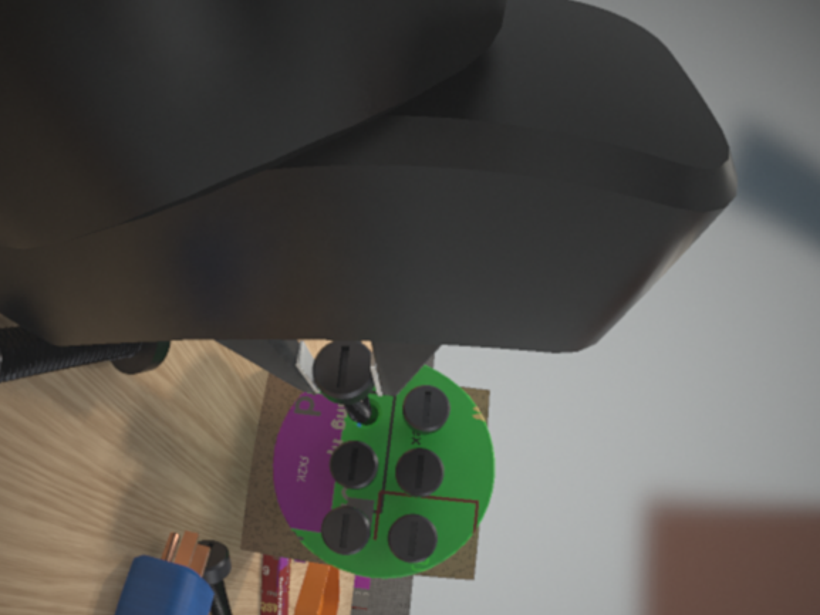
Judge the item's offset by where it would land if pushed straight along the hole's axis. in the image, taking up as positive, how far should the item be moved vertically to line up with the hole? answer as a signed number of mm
+3.8 mm
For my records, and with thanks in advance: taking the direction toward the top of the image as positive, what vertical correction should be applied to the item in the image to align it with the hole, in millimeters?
+3.8 mm
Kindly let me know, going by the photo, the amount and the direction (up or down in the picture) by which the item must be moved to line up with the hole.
Up, 3.8 mm
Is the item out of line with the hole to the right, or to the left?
left
